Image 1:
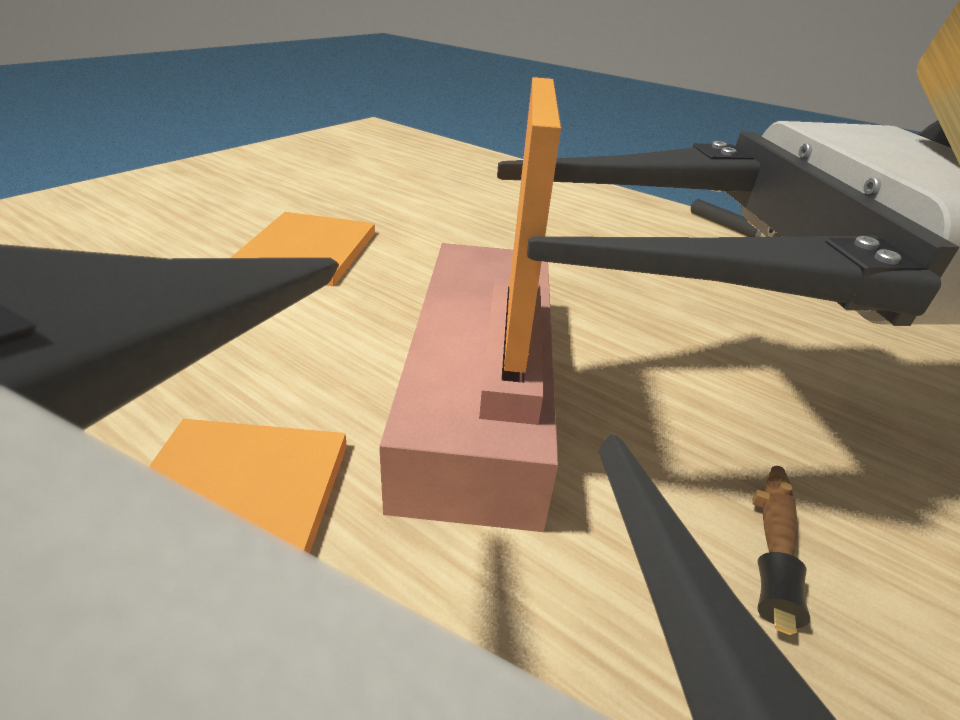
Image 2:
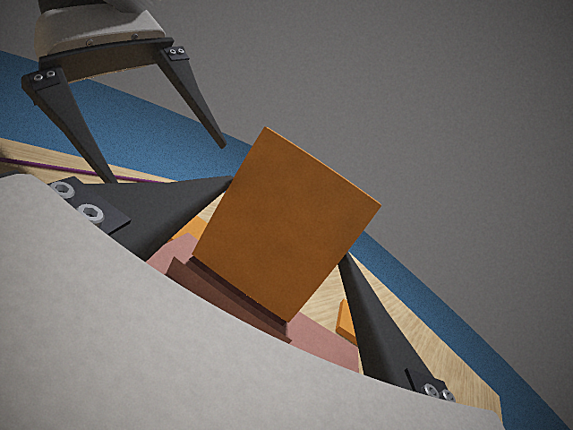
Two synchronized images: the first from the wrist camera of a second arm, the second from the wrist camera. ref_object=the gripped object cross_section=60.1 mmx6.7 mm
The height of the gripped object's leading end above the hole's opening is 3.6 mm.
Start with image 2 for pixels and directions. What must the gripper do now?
It's lined up and straight, so slide it straight in.

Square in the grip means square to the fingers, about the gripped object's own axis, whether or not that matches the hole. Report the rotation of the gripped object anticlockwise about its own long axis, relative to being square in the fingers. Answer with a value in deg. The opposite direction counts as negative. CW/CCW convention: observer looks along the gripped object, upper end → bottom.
-10

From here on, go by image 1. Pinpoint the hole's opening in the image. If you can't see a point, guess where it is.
x=515, y=328

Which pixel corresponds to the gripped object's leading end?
x=516, y=320

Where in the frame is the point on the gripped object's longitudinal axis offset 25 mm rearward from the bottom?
x=524, y=255

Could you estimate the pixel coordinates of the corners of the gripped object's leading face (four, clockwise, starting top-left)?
x=510, y=279, x=527, y=280, x=525, y=373, x=503, y=371

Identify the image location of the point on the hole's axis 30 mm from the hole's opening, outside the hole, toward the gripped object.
x=524, y=251

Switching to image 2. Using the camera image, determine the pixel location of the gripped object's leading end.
x=241, y=286

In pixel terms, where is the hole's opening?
x=237, y=291

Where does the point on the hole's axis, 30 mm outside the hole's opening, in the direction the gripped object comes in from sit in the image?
x=267, y=247

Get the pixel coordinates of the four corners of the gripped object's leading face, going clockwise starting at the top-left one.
x=191, y=254, x=197, y=250, x=290, y=316, x=288, y=323

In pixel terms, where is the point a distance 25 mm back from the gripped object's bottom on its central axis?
x=265, y=250

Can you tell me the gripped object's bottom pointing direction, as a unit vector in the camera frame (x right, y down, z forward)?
[-0.54, 0.80, 0.27]

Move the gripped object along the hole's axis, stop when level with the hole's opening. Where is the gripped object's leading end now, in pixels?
x=237, y=291

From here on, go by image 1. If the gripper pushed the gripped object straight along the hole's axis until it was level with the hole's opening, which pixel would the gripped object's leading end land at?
x=515, y=328
